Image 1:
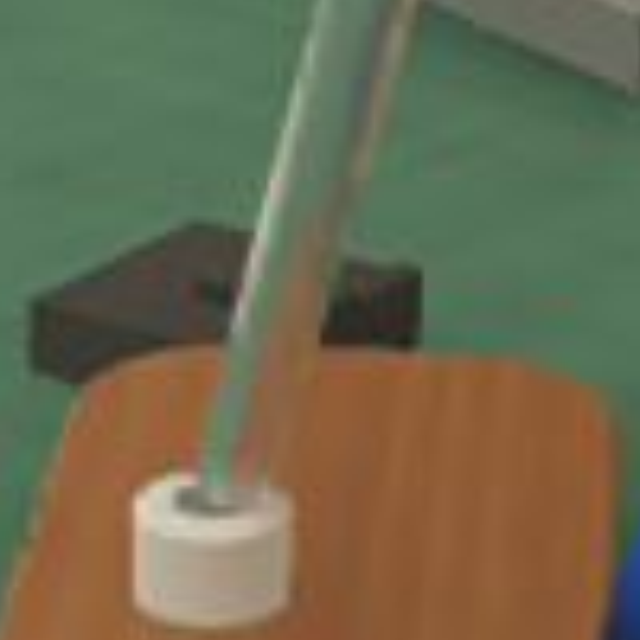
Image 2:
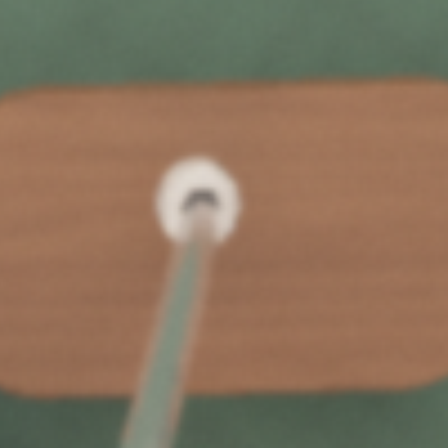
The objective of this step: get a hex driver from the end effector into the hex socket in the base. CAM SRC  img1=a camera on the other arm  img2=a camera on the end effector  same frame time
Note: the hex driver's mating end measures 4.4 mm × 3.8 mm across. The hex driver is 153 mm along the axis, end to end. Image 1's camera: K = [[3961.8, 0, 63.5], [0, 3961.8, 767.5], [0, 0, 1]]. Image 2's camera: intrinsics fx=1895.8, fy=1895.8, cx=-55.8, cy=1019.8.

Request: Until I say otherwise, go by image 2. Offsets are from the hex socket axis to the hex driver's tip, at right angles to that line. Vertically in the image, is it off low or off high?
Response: Low
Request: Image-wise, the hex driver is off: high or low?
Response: Low
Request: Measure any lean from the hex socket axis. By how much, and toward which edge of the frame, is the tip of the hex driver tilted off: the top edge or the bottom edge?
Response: 13.4° toward the top edge
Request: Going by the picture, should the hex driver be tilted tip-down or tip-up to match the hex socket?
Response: tip-down
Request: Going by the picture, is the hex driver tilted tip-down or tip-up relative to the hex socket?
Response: tip-up
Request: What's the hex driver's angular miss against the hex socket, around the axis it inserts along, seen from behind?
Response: 18.3 degrees clockwise
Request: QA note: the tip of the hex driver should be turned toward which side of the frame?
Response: Left
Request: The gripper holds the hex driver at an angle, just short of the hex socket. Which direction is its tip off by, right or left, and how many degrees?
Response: Right, 11.4 degrees
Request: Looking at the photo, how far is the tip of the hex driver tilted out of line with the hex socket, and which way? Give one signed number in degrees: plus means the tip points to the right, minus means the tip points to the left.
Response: 11.4°
